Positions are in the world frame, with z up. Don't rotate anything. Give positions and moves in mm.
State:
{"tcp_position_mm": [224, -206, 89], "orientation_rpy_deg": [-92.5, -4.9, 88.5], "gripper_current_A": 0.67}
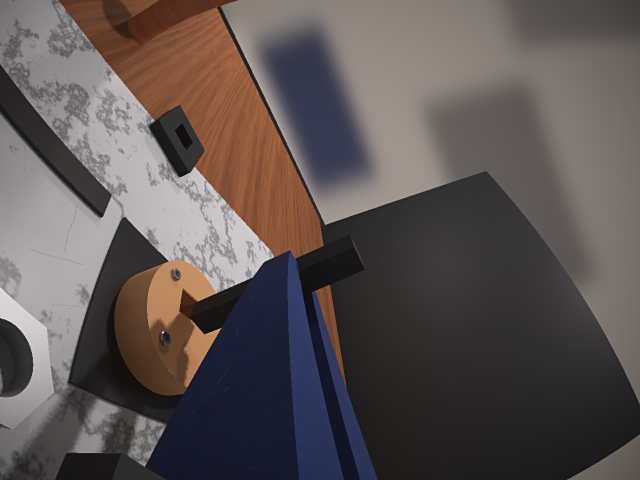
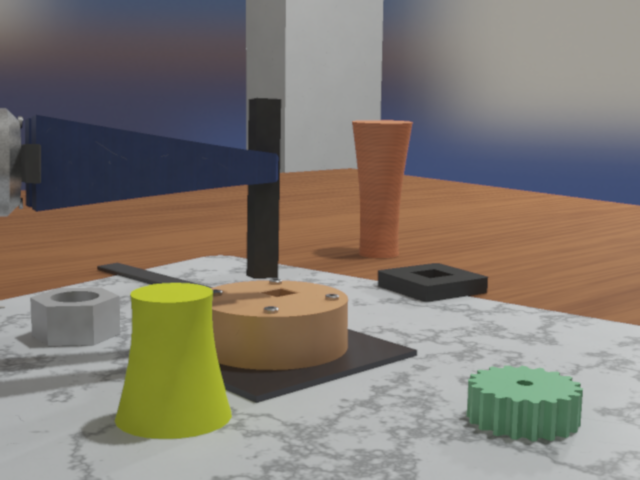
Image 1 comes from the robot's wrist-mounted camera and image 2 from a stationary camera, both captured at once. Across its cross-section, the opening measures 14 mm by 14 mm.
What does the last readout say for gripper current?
0.67 A

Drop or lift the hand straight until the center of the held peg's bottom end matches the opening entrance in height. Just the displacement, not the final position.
[0, 0, -9]
